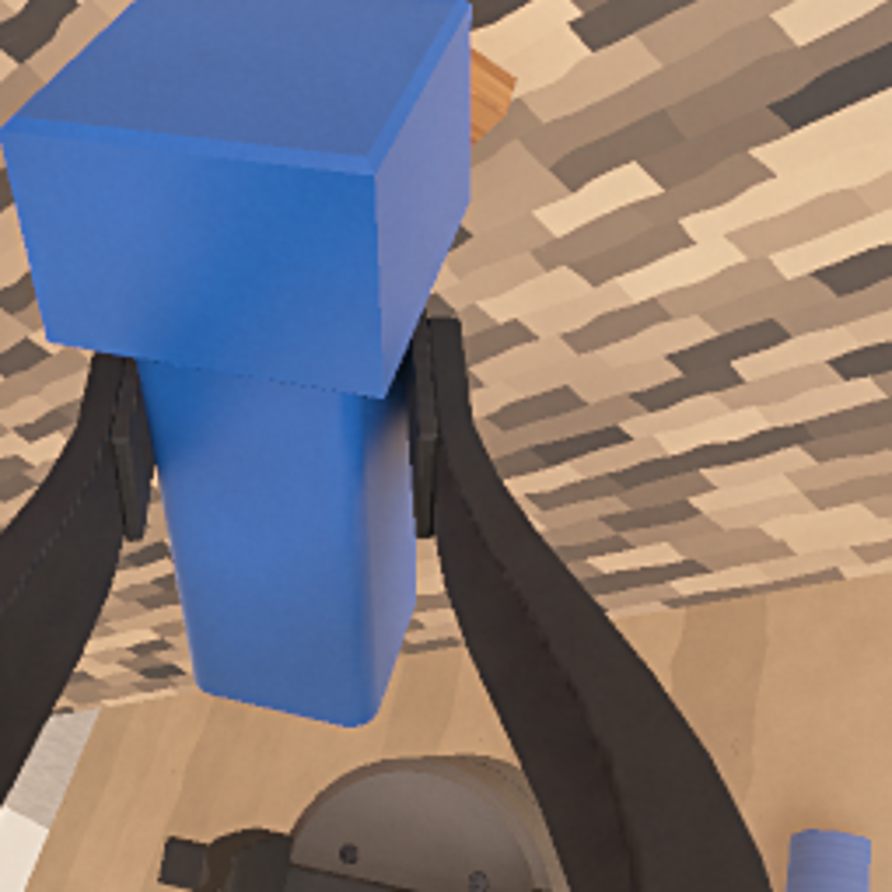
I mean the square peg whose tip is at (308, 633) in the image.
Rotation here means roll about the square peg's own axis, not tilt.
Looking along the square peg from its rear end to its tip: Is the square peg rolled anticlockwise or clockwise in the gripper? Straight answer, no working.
Clockwise
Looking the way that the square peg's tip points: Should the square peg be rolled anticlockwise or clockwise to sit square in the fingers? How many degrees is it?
Anticlockwise, 18°
